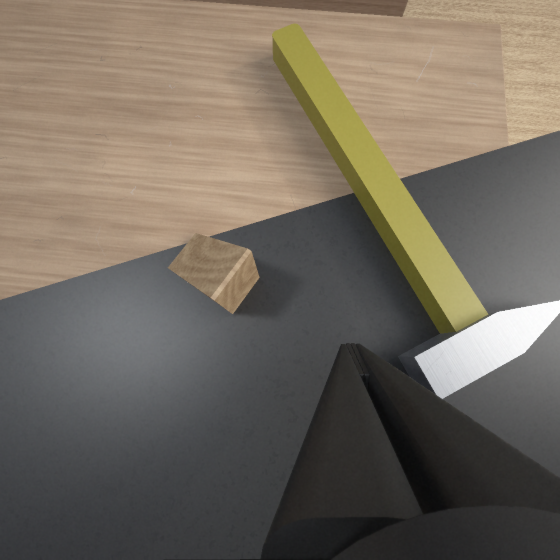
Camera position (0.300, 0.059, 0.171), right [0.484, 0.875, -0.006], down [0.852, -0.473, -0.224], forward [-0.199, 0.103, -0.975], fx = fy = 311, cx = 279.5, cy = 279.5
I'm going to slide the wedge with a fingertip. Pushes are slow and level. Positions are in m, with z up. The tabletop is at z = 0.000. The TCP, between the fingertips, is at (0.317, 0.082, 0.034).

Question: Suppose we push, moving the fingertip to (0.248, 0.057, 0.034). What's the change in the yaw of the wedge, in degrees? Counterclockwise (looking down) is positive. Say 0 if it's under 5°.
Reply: 23

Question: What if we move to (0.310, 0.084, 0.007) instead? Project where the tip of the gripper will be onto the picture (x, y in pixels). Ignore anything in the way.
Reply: (333, 343)

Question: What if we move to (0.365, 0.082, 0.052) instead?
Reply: (435, 490)
